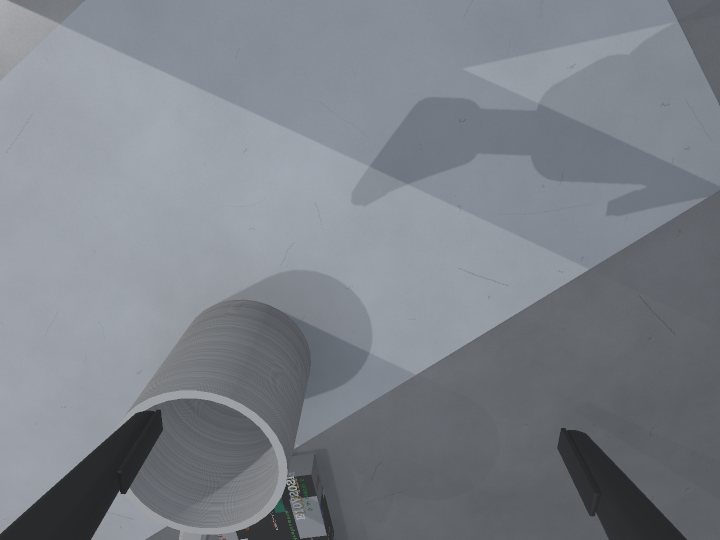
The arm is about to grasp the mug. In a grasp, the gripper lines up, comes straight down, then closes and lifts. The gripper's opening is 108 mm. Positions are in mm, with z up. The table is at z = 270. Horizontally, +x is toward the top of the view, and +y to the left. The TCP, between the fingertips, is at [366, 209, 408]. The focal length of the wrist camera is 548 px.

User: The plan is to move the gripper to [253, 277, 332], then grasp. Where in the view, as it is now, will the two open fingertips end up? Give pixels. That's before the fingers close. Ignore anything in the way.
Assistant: [109, 521] and [334, 532]

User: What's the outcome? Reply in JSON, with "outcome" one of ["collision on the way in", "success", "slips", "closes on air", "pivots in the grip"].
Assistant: {"outcome": "success"}
